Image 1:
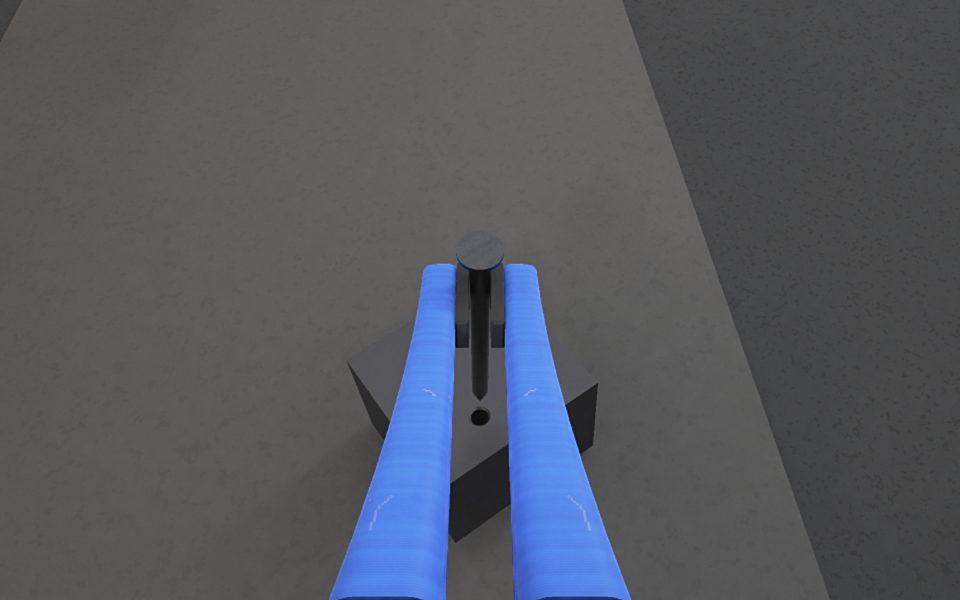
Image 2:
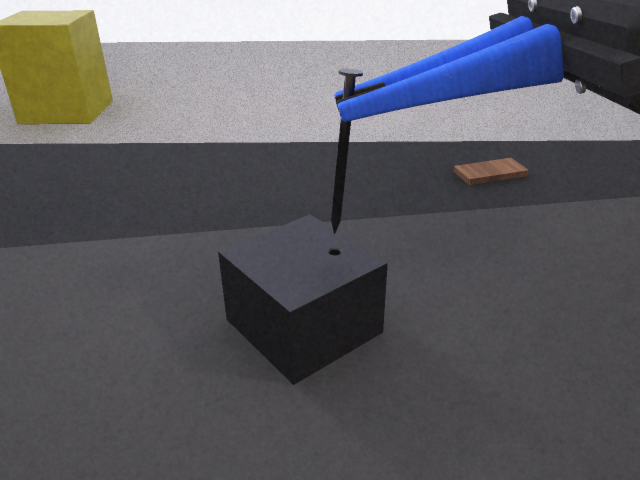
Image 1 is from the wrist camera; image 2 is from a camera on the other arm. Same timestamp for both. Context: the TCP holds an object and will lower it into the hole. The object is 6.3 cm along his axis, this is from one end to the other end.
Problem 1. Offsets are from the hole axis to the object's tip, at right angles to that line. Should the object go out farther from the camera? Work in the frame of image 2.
No

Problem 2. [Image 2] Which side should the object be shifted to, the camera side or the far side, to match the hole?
The camera side, 1 mm.

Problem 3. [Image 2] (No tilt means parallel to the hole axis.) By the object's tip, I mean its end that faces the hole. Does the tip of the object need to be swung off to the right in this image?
Yes.

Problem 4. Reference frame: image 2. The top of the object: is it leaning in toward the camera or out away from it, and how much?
Out away from the camera, 5 degrees

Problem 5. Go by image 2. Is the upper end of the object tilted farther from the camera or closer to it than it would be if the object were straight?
farther
